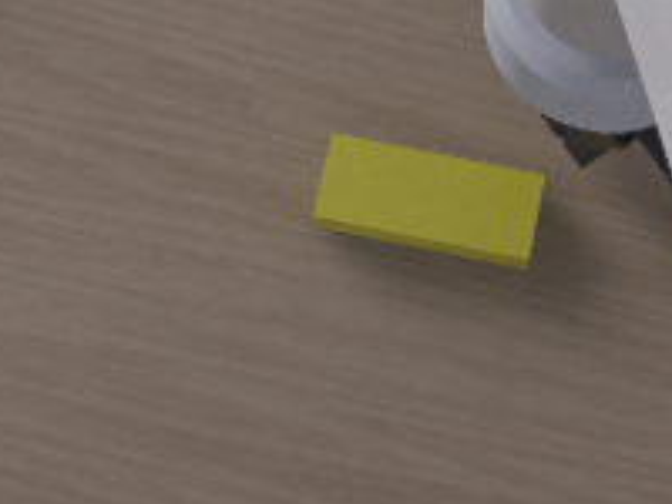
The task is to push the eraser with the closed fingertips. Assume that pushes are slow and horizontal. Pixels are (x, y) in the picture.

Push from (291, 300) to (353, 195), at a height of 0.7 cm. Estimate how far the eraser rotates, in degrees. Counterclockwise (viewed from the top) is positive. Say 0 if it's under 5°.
-29

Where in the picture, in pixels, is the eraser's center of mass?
(429, 201)

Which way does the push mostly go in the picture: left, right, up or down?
up
